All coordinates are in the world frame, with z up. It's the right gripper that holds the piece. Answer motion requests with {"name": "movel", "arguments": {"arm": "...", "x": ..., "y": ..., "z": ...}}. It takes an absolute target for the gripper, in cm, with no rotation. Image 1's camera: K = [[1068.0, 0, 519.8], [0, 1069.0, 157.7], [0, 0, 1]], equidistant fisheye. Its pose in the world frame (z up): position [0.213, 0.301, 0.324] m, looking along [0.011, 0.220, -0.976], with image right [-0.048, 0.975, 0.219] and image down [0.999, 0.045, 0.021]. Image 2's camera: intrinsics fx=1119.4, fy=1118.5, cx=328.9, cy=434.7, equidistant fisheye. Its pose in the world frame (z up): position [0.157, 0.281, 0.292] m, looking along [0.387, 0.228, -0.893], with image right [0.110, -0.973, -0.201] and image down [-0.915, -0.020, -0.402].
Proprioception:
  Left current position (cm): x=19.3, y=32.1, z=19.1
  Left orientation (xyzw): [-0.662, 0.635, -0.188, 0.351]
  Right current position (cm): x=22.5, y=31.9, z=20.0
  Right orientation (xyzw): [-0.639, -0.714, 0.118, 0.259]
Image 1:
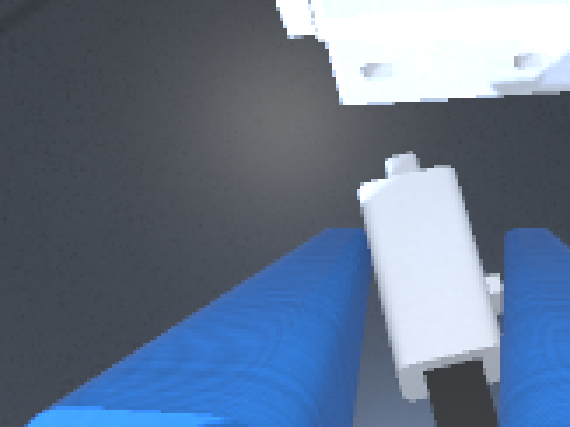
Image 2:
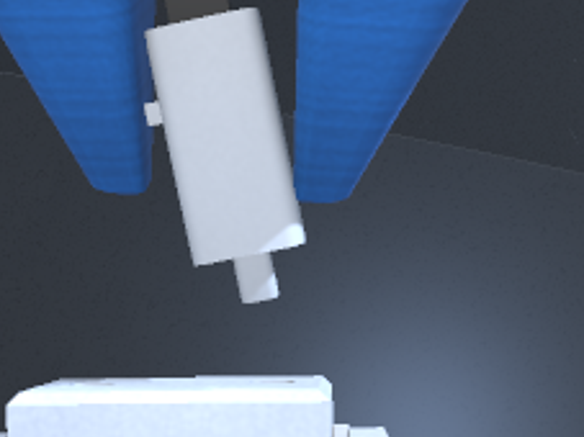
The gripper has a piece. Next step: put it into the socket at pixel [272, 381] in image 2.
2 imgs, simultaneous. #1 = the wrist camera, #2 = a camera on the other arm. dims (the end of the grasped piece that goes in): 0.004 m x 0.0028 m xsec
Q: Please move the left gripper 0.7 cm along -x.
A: {"name": "movel", "arguments": {"arm": "left", "x": 18.6, "y": 32.1, "z": 19.1}}
